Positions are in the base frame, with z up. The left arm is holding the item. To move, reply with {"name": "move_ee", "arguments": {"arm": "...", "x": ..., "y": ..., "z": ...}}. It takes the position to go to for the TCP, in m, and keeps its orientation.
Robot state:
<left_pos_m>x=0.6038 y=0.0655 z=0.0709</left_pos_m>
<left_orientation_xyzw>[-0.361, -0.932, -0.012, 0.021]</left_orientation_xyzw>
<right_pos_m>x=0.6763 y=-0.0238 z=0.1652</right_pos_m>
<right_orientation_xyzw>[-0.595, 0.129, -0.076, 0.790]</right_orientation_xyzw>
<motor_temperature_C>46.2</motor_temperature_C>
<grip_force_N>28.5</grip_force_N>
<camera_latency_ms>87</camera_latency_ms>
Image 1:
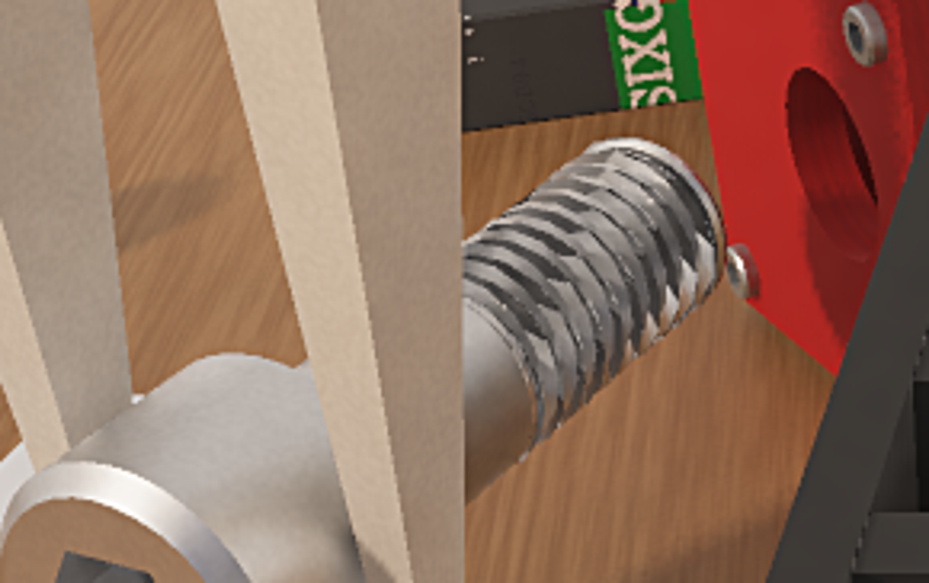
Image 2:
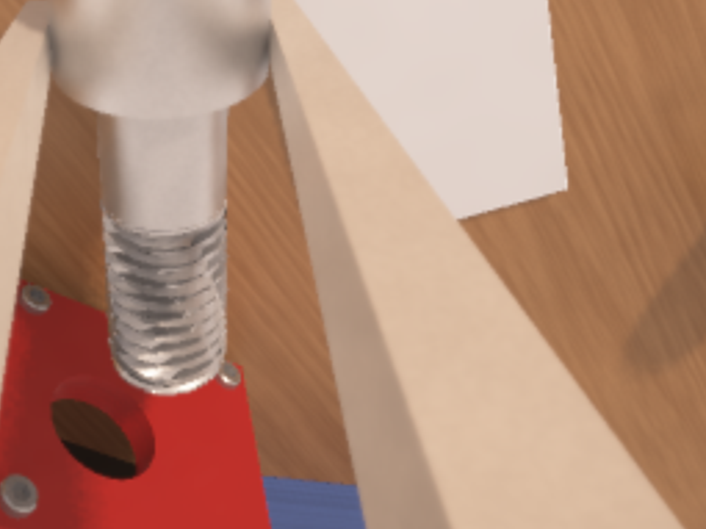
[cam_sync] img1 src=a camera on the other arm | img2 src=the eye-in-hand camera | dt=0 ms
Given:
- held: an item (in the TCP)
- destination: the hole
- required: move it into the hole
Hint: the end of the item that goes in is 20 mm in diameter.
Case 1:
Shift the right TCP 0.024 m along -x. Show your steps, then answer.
Now at x=0.6763 y=-0.0238 z=0.1652
Move by x=-0.0240 y=0.0000 z=0.0000
x: 0.6763 - 0.0240 = 0.6523
y: -0.0238 + 0.0000 = -0.0238
z: 0.1652 + 0.0000 = 0.1652
Answer: {"name": "move_ee", "arguments": {"arm": "right", "x": 0.6523, "y": -0.0238, "z": 0.1652}}
